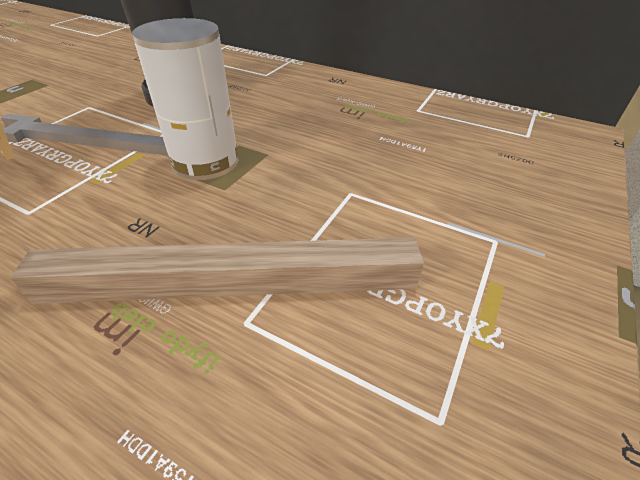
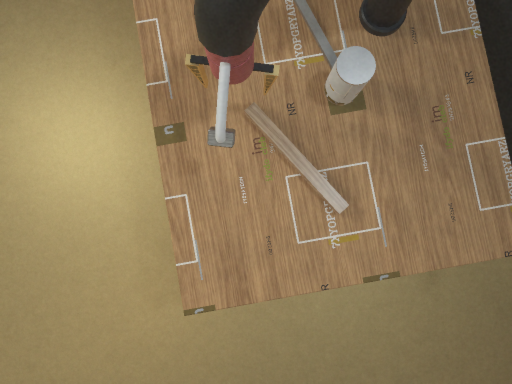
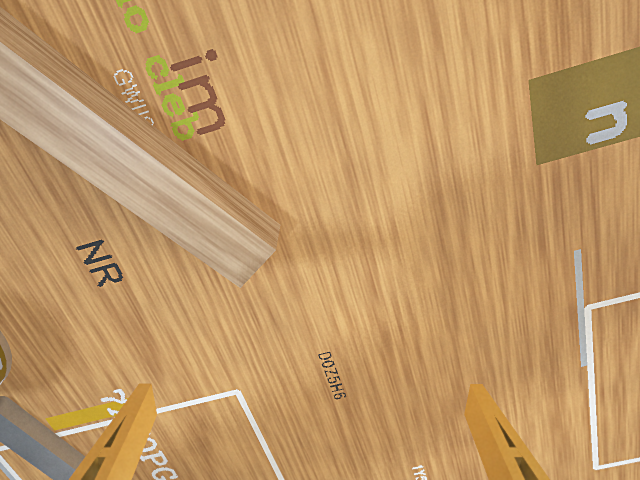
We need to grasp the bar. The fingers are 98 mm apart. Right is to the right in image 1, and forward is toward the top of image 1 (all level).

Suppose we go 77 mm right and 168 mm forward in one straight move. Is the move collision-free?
No.
